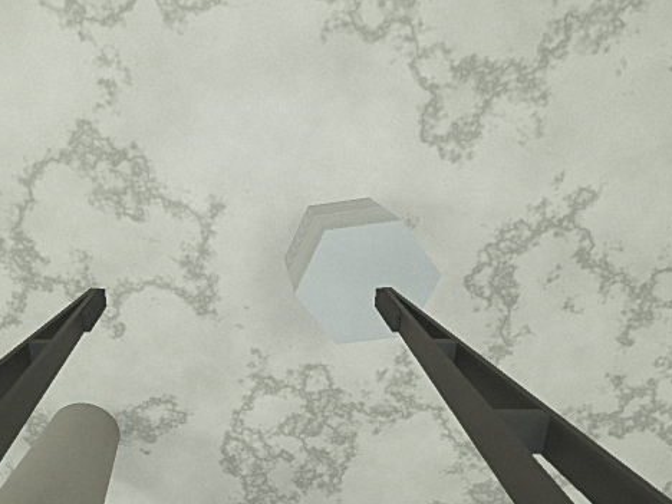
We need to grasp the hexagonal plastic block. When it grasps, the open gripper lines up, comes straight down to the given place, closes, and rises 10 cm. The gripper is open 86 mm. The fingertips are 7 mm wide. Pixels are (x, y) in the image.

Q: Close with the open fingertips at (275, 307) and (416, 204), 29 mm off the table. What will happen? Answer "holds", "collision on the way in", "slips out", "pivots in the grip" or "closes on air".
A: holds
